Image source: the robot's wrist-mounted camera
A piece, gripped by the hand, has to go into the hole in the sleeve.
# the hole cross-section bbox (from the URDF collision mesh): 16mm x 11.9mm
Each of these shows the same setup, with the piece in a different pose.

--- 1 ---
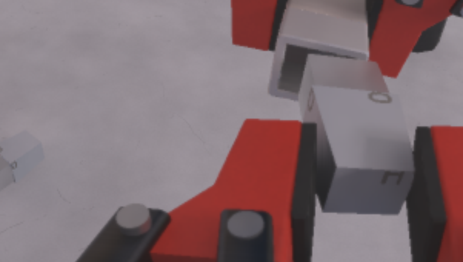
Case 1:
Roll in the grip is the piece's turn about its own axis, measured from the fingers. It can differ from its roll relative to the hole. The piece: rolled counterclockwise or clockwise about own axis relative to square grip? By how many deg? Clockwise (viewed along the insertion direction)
Clockwise, 11.9 degrees
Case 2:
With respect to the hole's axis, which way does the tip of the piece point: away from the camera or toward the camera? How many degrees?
Toward, 2.2 degrees
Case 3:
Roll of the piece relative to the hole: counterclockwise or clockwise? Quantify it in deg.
Clockwise, 0.4 degrees
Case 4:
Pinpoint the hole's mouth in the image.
[316, 74]
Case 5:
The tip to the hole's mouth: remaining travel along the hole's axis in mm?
2 mm

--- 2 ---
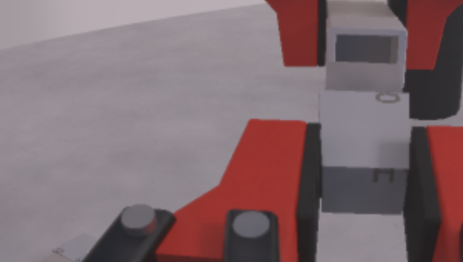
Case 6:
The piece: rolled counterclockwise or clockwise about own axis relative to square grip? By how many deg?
0.0 degrees
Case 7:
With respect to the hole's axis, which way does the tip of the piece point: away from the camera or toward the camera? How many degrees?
Toward, 12.7 degrees
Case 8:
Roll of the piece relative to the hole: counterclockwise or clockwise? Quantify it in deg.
0.0 degrees
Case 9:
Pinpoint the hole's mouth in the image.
[366, 58]
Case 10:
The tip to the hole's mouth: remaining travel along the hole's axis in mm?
19 mm
